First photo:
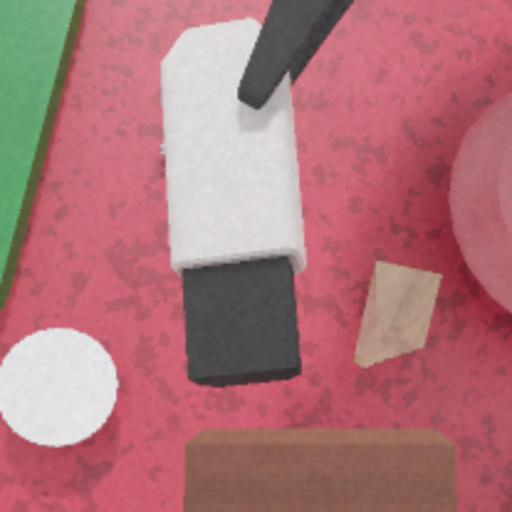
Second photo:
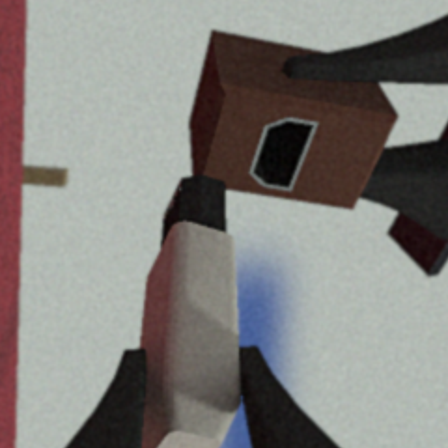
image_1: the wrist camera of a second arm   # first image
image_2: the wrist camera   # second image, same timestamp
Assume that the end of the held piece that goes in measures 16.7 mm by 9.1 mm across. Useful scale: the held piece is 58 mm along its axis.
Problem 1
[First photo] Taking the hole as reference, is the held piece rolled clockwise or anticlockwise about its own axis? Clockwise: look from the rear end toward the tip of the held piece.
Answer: clockwise
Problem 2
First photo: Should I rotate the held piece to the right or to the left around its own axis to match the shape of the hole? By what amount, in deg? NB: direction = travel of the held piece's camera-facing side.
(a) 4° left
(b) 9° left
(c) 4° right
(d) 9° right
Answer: d
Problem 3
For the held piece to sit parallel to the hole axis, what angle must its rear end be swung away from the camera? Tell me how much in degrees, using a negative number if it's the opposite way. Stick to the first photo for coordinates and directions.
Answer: -3
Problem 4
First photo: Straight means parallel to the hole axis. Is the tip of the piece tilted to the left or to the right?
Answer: The tip is tilted to the right.
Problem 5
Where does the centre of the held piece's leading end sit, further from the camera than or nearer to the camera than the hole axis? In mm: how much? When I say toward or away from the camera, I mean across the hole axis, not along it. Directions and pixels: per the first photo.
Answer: 19.5 mm further
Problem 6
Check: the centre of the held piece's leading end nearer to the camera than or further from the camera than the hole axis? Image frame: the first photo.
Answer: further
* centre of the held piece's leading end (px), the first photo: [248, 379]
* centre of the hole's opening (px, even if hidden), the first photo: [313, 441]
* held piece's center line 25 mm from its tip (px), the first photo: [237, 226]
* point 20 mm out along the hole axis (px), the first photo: [312, 289]
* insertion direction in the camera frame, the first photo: [0.00, 0.99, -0.16]
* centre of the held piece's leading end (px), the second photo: [191, 202]
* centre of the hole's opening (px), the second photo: [280, 154]
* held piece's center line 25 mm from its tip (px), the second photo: [188, 287]
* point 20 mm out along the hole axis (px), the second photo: [295, 206]
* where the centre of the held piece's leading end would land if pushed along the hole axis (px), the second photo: [189, 175]
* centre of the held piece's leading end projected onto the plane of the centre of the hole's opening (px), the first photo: [247, 448]
